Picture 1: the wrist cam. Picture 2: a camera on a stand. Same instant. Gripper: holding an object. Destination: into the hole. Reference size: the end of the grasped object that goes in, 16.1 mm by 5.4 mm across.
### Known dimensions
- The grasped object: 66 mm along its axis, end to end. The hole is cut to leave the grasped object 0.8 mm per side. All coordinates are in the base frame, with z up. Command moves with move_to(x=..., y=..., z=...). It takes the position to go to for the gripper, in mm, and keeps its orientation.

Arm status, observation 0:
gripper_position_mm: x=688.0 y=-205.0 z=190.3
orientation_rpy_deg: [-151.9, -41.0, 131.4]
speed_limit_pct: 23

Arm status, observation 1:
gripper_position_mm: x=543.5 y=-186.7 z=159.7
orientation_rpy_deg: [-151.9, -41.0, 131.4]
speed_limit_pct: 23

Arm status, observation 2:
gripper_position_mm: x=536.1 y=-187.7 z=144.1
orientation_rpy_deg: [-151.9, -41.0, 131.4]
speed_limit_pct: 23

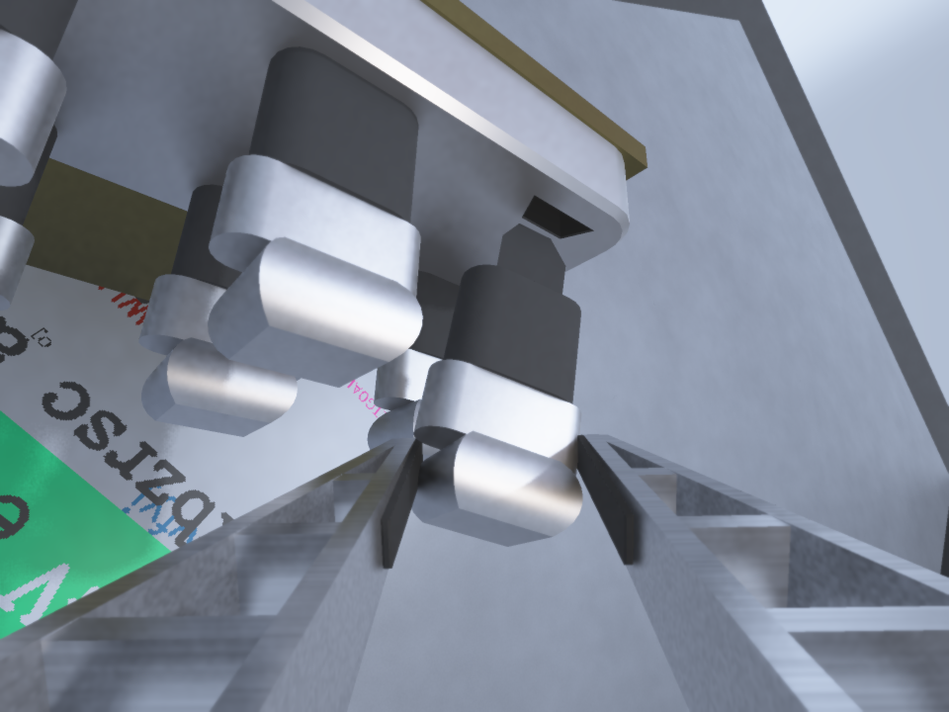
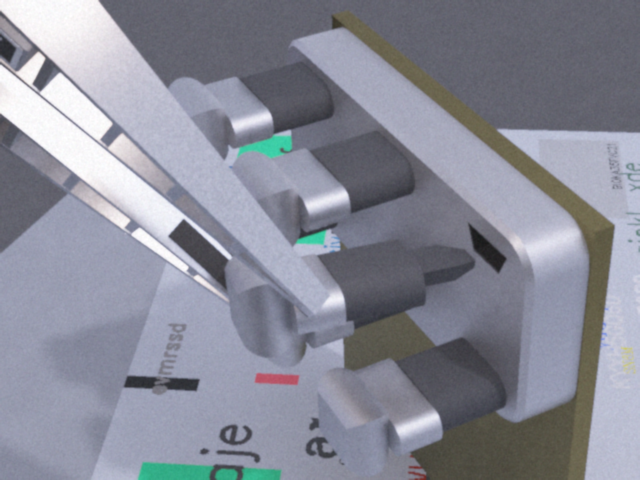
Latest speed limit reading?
23%
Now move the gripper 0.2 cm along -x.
move_to(x=534.1, y=-187.7, z=144.1)
